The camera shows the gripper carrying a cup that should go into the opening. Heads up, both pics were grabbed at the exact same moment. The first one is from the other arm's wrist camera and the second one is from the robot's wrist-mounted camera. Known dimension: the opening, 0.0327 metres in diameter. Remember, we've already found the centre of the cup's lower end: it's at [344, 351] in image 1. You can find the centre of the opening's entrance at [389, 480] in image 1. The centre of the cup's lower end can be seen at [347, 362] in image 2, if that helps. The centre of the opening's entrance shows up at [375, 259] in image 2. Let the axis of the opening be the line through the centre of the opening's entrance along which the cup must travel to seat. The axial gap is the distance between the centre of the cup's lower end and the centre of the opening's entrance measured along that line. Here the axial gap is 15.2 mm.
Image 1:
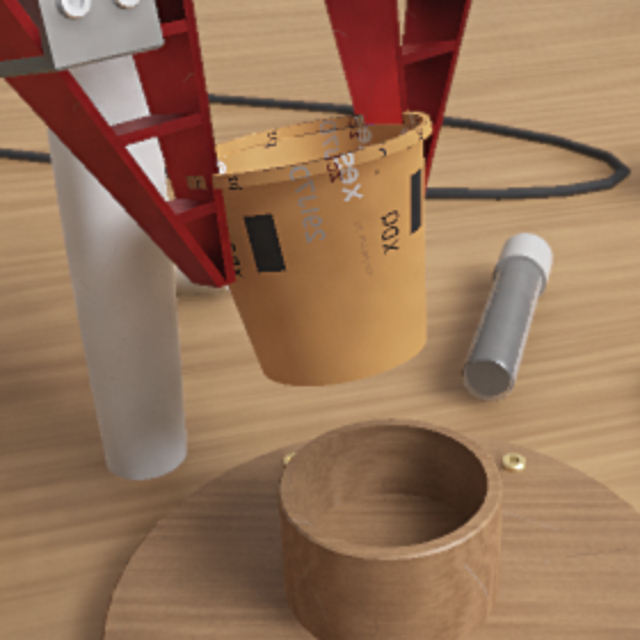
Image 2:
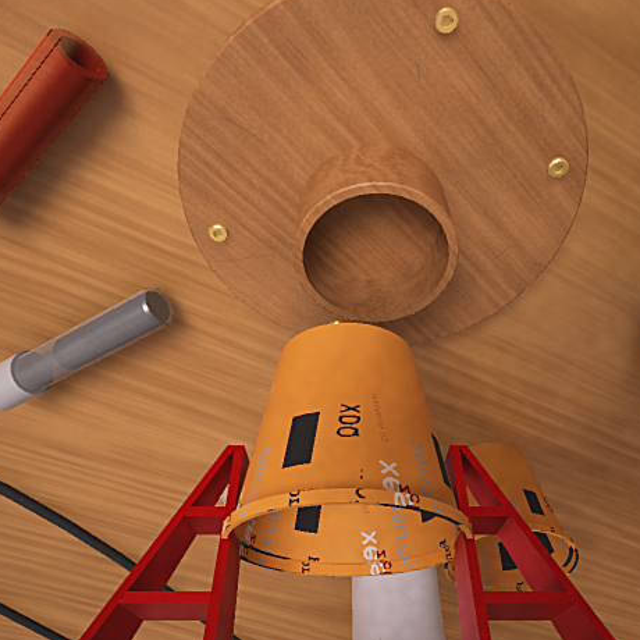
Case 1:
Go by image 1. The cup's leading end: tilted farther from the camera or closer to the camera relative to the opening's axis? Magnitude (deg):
10 deg closer

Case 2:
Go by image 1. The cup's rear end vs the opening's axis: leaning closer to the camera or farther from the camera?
farther

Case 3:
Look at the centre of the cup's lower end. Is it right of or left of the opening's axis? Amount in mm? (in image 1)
7.0 mm left

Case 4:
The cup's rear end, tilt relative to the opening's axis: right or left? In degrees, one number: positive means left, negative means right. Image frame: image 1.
9

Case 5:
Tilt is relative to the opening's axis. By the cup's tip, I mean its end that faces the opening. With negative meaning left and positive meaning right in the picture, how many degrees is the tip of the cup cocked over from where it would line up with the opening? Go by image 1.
9°

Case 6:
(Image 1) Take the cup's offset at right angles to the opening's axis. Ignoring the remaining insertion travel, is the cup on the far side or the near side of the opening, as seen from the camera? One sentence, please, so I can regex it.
It is on the far side.
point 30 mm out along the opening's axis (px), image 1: [385, 322]
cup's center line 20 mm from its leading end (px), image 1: [322, 243]
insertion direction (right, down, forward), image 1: [0.03, 0.92, 0.39]
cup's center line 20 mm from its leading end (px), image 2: [347, 448]
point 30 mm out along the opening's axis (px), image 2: [383, 351]
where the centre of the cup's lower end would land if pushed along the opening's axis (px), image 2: [346, 318]
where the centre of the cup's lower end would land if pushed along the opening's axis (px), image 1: [347, 424]
